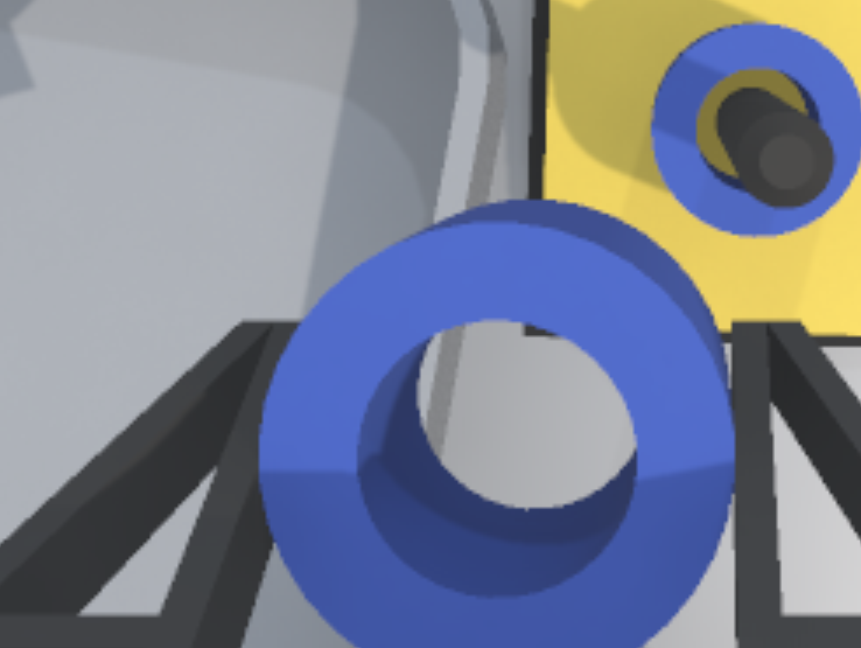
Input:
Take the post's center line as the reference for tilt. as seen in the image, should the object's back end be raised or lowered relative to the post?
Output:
it should be lowered.

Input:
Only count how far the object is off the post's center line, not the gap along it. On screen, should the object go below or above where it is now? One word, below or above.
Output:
above

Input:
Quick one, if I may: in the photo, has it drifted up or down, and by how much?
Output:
Down, 8 mm

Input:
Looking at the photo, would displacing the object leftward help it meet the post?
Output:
No

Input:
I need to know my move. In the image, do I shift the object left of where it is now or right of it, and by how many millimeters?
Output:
Right of it, 15 mm

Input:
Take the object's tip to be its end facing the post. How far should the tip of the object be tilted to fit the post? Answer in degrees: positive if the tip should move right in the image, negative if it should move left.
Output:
-2°

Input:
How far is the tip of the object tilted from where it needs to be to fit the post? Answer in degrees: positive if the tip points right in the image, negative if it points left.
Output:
+2°
